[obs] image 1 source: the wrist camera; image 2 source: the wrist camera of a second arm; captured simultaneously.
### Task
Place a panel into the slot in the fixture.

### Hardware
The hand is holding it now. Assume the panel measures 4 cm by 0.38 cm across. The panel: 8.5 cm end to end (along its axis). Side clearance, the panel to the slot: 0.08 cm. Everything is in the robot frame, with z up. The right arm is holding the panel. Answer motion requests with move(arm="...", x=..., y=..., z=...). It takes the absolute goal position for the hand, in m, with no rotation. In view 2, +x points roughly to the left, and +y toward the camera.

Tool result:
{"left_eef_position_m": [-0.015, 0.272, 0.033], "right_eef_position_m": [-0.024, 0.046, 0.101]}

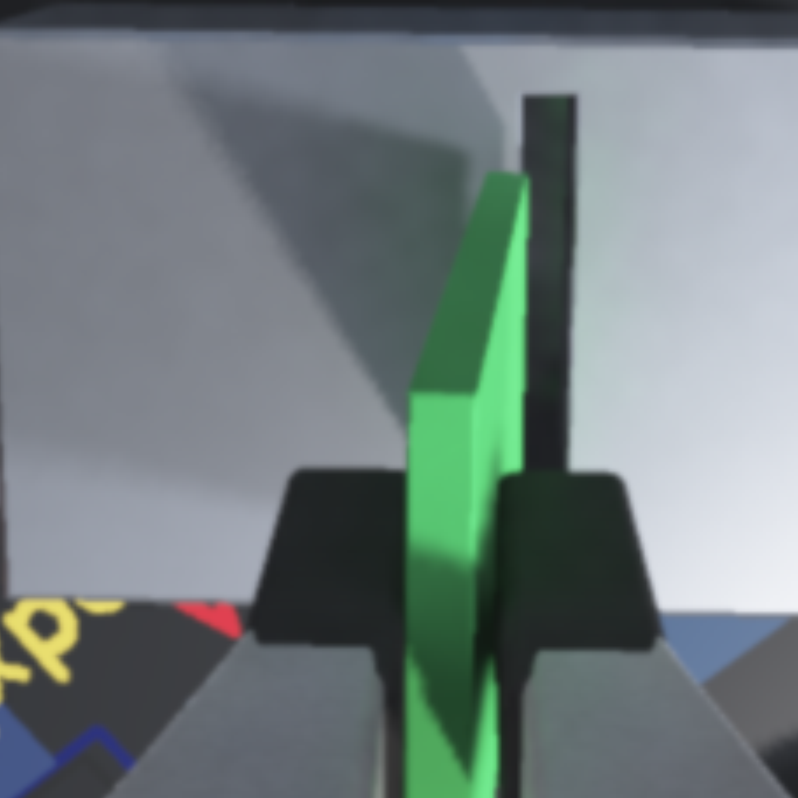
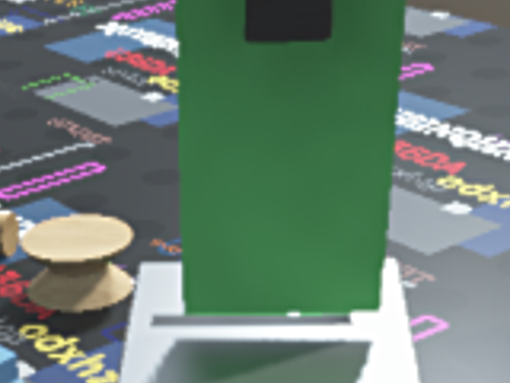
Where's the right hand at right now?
[-0.024, 0.046, 0.101]

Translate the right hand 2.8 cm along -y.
move(arm="right", x=-0.024, y=0.018, z=0.101)
